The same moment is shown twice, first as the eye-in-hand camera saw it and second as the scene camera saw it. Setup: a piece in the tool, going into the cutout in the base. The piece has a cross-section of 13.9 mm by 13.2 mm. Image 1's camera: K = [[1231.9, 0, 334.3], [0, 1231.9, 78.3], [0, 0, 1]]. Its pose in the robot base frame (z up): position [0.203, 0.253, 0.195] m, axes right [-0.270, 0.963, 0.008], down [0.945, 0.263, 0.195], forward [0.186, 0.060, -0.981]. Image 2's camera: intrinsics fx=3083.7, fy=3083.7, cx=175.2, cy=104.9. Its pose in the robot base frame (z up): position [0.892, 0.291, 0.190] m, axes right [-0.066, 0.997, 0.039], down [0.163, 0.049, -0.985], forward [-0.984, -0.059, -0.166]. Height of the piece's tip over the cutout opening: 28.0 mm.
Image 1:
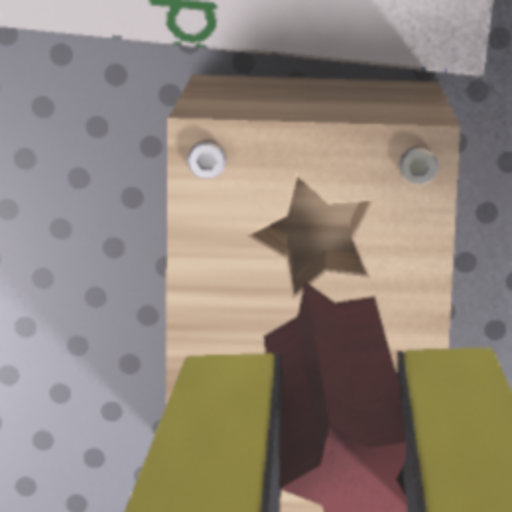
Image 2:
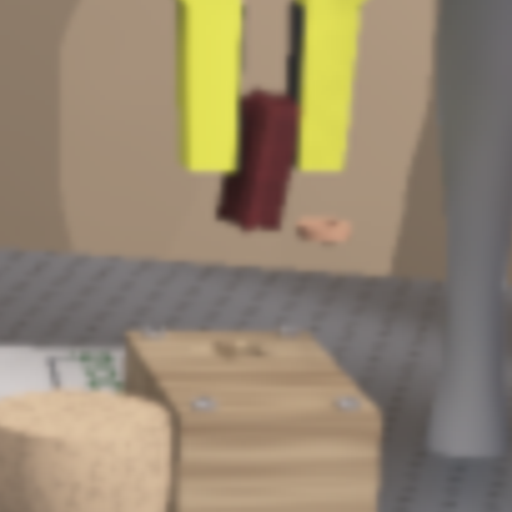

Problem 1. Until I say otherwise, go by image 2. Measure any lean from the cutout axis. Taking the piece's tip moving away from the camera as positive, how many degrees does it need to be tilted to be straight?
-7.1°
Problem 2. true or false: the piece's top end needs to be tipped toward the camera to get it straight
false
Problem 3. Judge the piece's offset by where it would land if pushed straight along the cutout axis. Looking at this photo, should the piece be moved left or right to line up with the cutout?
It should be moved left.
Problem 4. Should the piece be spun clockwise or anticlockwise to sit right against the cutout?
clockwise
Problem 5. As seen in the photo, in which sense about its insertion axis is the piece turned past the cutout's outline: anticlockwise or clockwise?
anticlockwise
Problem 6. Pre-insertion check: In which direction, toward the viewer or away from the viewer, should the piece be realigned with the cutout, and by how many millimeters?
Away from the viewer, 2 mm
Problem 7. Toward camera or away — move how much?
2 mm away from the camera.
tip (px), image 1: (325, 331)
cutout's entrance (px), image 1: (315, 236)
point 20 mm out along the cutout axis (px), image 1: (314, 288)
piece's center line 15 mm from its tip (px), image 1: (339, 406)
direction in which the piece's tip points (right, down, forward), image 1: [-0.11, -0.34, 0.93]
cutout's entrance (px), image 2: (233, 349)
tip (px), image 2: (247, 222)
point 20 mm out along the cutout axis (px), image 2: (237, 257)
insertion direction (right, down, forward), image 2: [-0.04, 0.99, 0.17]
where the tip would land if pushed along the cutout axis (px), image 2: (242, 352)
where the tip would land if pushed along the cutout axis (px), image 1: (325, 251)
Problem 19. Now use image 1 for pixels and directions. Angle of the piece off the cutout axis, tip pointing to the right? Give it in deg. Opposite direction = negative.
-6.0
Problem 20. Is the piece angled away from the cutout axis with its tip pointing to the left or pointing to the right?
left
